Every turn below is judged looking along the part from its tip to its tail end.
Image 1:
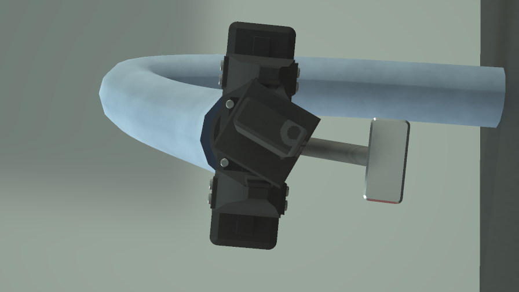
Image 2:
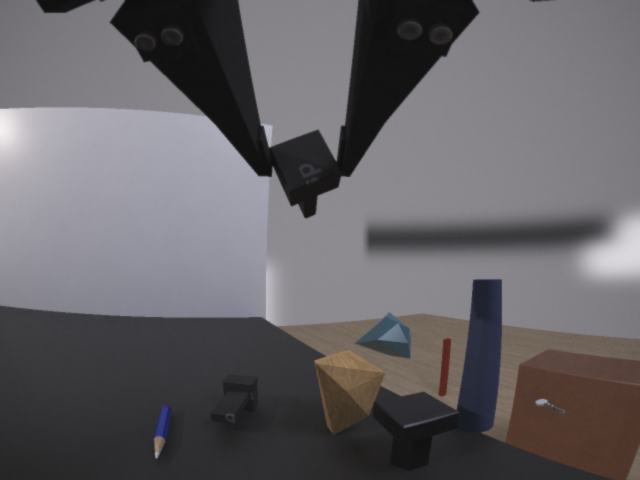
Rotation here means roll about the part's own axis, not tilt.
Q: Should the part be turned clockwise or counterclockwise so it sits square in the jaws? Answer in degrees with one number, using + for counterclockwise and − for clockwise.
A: +25
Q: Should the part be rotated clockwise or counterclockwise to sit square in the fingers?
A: Counterclockwise
